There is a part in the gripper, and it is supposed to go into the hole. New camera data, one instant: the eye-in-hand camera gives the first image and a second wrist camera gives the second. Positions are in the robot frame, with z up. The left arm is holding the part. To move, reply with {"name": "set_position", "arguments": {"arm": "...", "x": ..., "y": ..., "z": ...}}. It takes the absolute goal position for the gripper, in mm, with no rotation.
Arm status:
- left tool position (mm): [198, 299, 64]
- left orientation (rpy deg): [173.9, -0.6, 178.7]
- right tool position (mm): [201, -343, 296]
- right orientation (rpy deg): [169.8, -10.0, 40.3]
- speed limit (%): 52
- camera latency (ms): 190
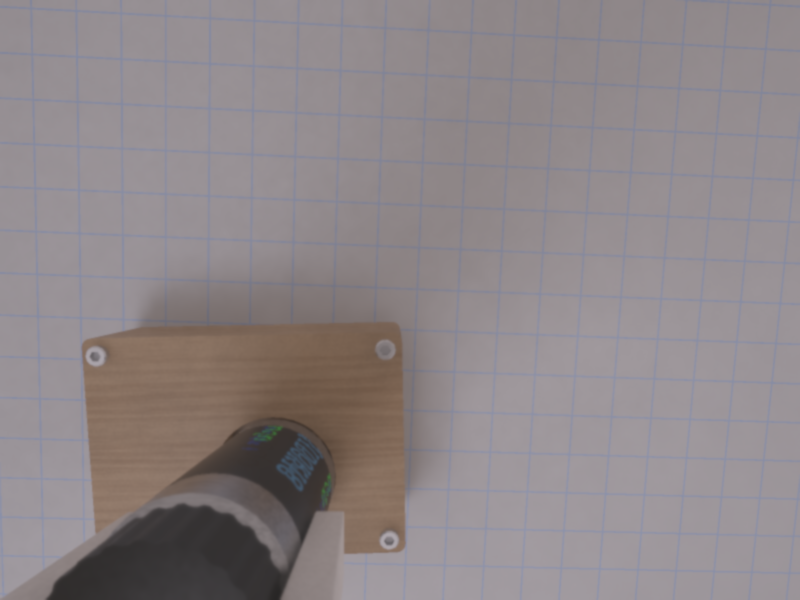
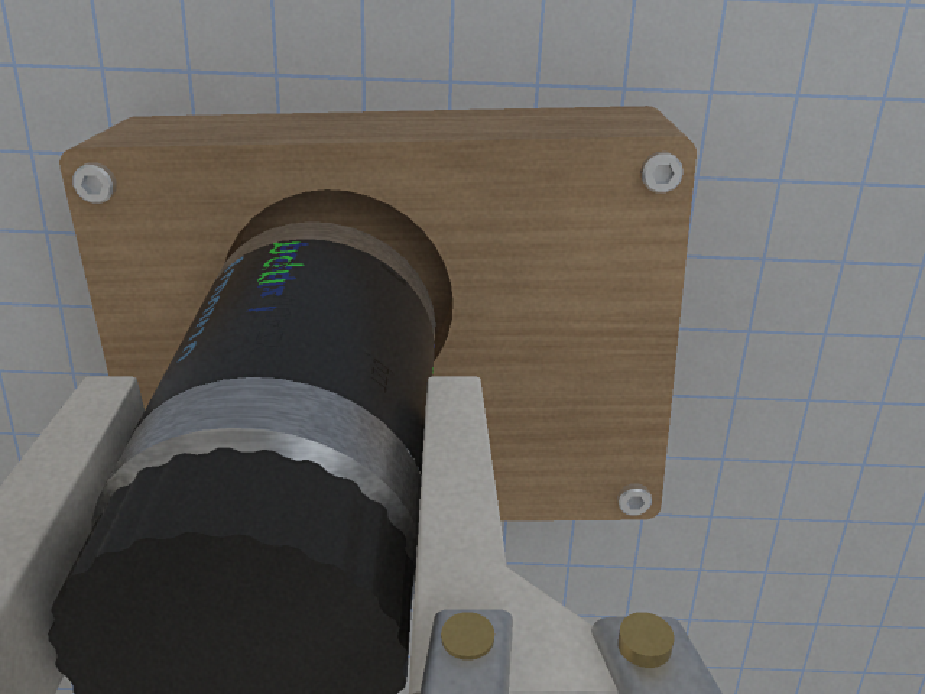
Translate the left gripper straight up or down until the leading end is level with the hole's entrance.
{"name": "set_position", "arguments": {"arm": "left", "x": 198, "y": 299, "z": 60}}

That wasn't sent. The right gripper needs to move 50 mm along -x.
{"name": "set_position", "arguments": {"arm": "right", "x": 151, "y": -343, "z": 296}}
